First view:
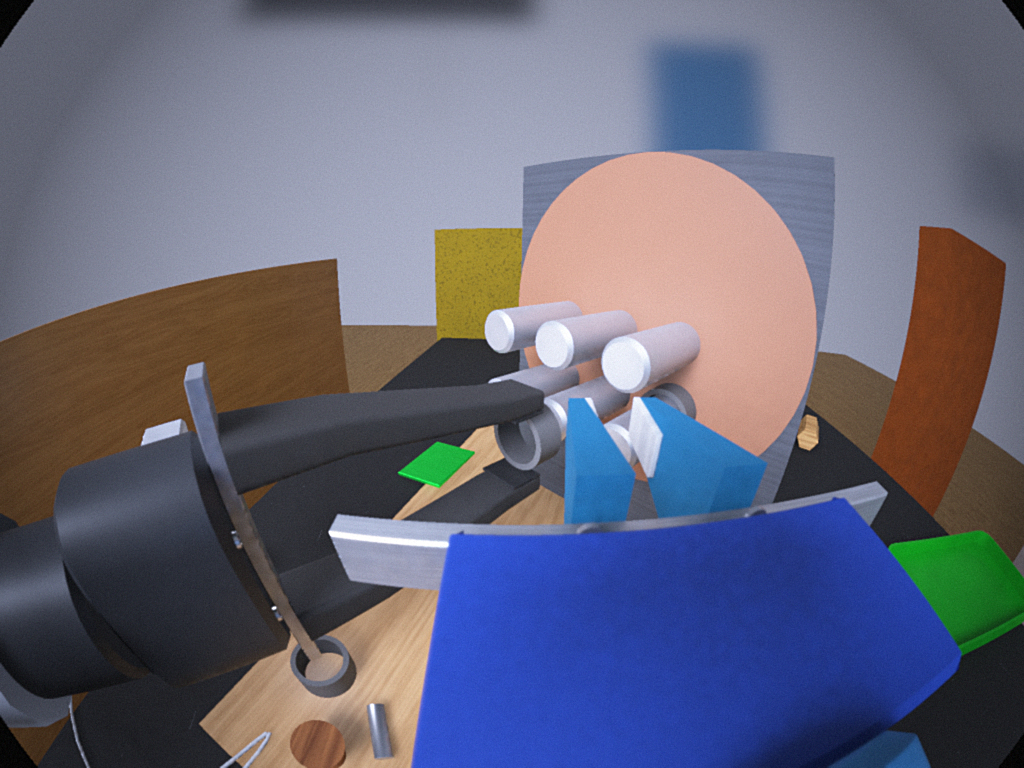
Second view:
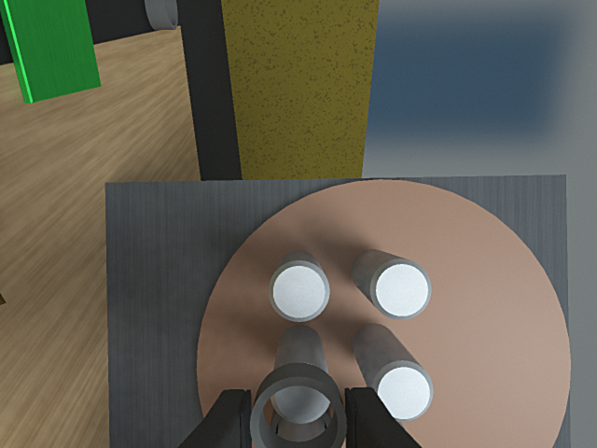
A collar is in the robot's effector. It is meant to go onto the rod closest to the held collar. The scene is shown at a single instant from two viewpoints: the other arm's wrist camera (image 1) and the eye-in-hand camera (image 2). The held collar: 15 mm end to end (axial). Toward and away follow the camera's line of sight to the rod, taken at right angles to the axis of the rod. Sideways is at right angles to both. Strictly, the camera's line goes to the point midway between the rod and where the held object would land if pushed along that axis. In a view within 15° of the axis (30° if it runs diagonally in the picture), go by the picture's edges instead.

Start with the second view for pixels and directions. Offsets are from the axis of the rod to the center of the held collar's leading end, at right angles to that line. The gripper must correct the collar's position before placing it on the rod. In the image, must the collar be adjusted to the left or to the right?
To the right
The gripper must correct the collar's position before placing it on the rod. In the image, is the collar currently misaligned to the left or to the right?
To the left
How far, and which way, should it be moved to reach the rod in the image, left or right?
1 mm right
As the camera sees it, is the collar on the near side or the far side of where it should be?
the far side
